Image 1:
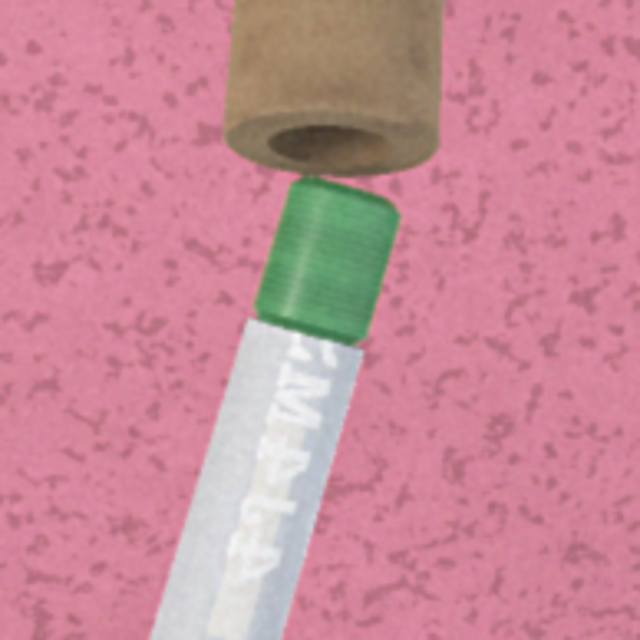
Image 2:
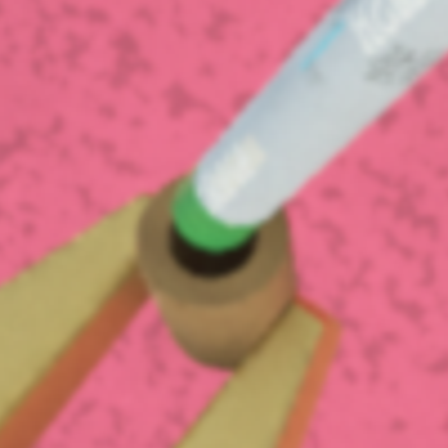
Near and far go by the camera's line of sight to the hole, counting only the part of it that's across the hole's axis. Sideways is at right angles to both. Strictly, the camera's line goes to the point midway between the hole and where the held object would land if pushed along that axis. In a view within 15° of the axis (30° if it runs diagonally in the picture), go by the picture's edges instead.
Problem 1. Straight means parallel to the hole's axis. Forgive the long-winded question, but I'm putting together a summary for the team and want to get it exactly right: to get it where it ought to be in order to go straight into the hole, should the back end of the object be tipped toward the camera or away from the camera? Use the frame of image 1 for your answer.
Toward
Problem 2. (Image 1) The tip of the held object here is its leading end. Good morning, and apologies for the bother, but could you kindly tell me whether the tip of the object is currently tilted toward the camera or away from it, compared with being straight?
Toward
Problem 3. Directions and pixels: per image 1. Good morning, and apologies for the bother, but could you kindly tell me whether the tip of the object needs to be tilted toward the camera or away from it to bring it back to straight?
Away
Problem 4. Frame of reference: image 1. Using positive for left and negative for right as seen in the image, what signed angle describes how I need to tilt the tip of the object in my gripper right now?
13°
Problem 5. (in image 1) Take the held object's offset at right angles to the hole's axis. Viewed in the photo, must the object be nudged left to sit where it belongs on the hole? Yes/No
Yes
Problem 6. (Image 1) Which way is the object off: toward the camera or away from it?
Away from the camera, 2.0 mm.
